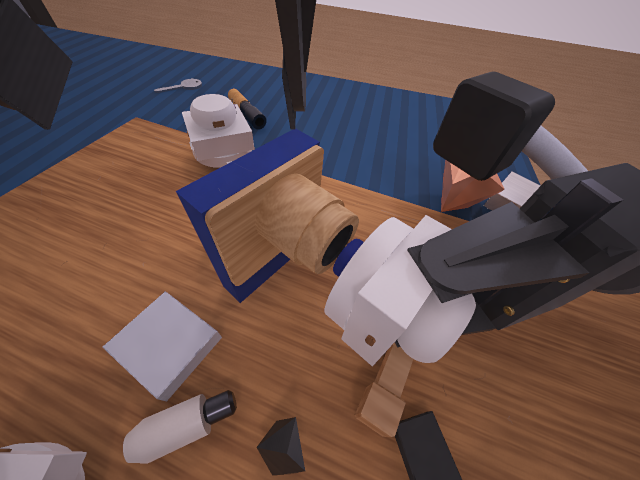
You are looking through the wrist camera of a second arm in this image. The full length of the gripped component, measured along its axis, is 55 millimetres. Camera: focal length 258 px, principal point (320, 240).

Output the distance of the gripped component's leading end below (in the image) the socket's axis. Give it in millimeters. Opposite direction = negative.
1.6
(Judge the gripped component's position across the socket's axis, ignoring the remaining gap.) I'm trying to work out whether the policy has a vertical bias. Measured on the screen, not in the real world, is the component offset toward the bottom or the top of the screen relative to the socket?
Bottom
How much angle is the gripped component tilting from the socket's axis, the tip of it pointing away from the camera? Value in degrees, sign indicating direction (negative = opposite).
2
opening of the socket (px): (337, 245)
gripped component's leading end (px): (345, 255)
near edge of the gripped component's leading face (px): (341, 252)
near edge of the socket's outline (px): (332, 241)
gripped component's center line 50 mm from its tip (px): (441, 324)
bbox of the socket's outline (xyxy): [322, 226, 351, 264]
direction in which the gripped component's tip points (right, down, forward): [-0.75, -0.54, 0.38]
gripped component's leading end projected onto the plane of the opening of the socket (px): (337, 249)
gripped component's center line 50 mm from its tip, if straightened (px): (440, 324)
